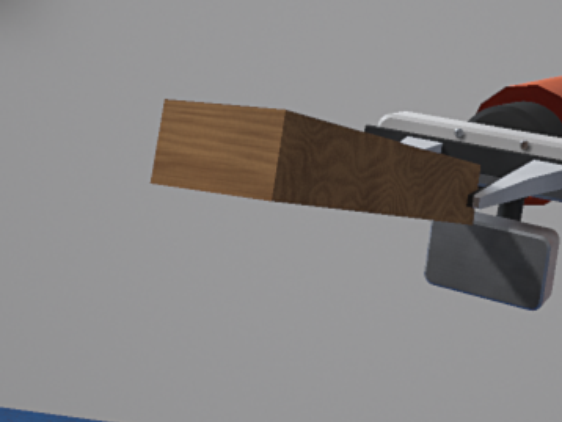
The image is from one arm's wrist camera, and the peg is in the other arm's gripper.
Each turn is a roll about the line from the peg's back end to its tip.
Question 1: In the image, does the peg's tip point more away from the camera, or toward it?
Toward
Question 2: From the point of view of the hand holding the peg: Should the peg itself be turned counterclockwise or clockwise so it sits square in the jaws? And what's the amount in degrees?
Counterclockwise, 4 degrees
